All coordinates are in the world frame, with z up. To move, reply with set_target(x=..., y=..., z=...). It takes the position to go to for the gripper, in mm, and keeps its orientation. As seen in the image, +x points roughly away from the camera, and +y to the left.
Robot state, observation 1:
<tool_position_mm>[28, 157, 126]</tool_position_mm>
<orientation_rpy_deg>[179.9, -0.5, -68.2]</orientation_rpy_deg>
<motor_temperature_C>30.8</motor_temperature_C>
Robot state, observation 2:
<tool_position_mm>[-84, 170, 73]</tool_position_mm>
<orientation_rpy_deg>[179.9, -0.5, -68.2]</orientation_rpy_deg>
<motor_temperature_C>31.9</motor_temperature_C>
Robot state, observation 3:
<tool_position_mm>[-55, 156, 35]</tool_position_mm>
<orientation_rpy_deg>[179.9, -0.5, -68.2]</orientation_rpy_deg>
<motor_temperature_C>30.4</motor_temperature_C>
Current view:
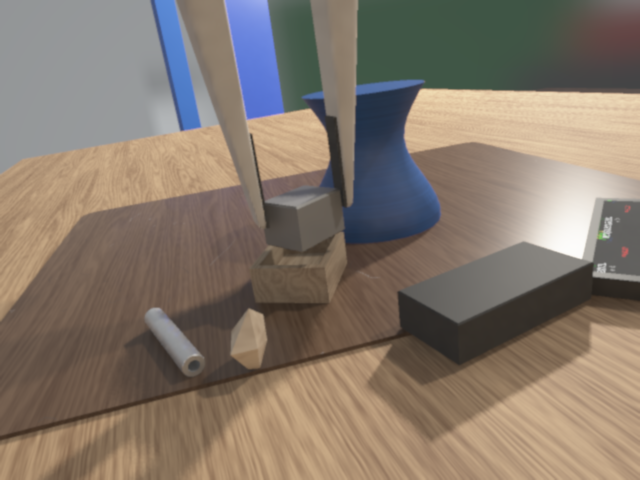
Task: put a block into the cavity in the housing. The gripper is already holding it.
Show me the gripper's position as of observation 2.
[-84, 170, 73]
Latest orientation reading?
[179.9, -0.5, -68.2]
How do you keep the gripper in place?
set_target(x=-55, y=156, z=35)
